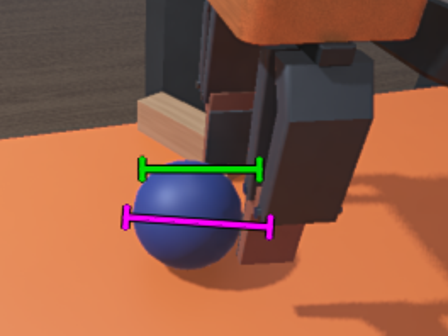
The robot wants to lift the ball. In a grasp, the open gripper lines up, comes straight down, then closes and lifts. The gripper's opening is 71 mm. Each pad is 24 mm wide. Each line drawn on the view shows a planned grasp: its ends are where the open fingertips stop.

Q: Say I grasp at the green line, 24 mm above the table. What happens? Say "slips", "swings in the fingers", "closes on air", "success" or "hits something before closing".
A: closes on air
